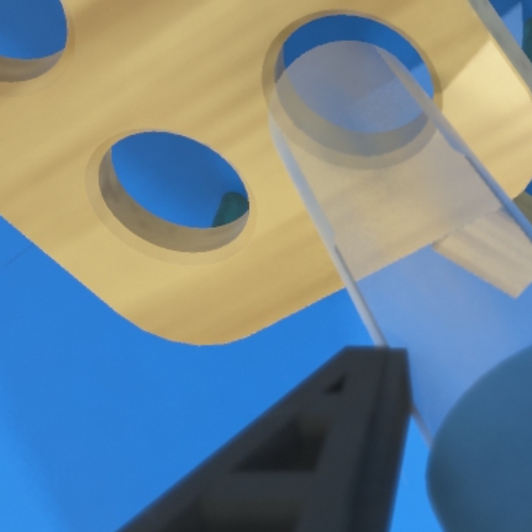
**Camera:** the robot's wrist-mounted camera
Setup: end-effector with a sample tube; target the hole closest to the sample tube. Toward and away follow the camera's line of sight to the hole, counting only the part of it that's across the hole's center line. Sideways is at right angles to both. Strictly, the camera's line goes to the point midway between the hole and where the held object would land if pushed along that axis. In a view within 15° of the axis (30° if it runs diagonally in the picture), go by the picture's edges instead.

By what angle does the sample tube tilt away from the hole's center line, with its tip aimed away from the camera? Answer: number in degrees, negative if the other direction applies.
+14
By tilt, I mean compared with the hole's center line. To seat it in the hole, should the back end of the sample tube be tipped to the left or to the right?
left
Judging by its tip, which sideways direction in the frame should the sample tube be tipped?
Right
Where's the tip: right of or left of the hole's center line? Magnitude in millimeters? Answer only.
0.4 mm left
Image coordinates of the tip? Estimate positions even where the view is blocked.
(344, 113)
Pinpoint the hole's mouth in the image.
(353, 94)
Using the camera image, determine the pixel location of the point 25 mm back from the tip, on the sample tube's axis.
(399, 199)
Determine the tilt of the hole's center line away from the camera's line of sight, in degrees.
32
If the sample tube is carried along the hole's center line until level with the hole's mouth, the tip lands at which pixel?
(349, 94)
